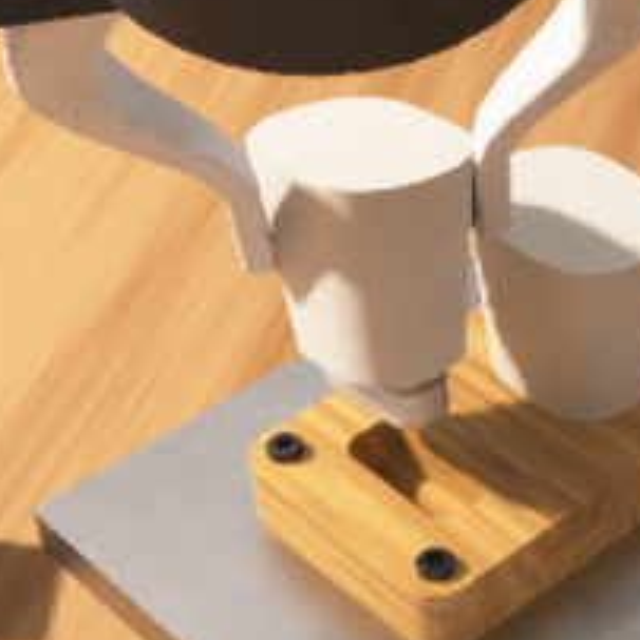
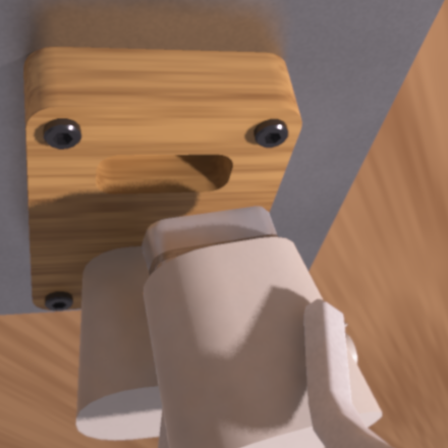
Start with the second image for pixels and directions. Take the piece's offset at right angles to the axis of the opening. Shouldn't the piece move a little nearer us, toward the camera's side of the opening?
Yes

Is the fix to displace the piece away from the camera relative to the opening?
No

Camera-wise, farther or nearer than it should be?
Farther

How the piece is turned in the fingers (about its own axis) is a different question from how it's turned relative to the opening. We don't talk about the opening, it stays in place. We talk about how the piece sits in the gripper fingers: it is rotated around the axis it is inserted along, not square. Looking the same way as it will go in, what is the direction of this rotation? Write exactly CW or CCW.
CCW

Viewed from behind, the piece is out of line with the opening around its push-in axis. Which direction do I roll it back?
Counterclockwise

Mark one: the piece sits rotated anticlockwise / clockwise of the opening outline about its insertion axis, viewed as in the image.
clockwise

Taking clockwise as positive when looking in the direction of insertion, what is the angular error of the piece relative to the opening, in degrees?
3.8°

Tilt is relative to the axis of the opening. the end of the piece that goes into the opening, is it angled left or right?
left

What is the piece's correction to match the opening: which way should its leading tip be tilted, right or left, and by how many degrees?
Right, 7.7 degrees

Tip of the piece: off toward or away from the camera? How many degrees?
Toward, 8.0°

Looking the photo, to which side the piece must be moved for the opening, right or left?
Left

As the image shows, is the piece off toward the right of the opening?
Yes

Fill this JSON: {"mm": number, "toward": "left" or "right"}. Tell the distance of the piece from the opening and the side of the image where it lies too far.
{"mm": 5.3, "toward": "right"}
